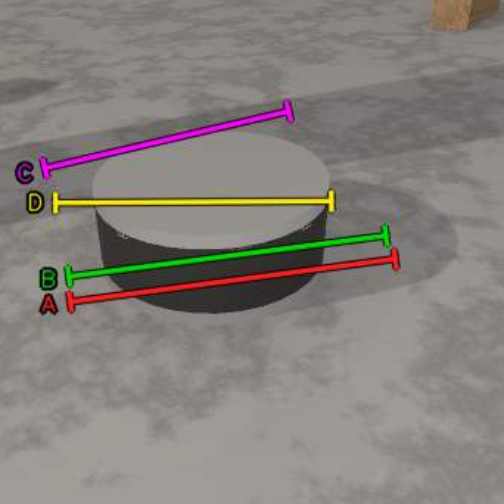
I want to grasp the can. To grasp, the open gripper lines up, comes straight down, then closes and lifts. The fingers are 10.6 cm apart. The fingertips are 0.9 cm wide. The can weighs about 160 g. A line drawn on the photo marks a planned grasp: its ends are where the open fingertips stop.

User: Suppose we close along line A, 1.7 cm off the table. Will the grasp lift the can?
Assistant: No
